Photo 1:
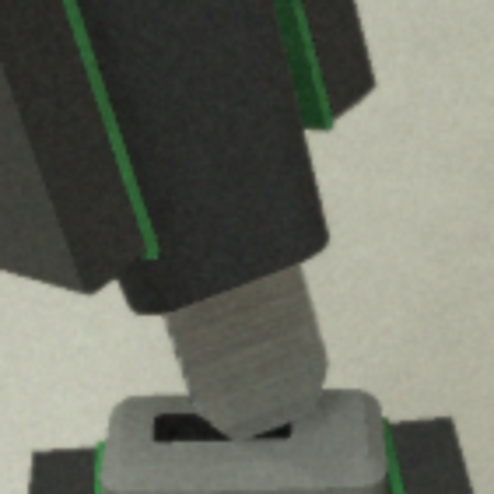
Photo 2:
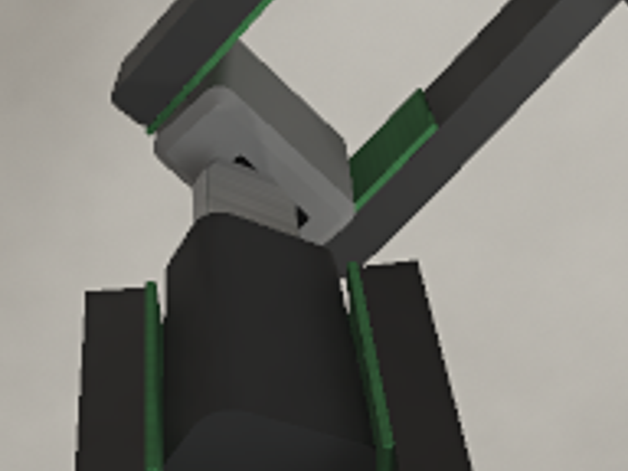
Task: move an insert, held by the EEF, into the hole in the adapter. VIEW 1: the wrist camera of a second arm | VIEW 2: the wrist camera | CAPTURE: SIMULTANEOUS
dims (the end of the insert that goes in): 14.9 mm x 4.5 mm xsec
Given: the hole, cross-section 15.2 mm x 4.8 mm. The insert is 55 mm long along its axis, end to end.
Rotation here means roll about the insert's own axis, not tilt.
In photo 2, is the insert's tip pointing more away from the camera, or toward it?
Away
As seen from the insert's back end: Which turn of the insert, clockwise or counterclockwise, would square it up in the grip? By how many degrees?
Counterclockwise, 31.7°
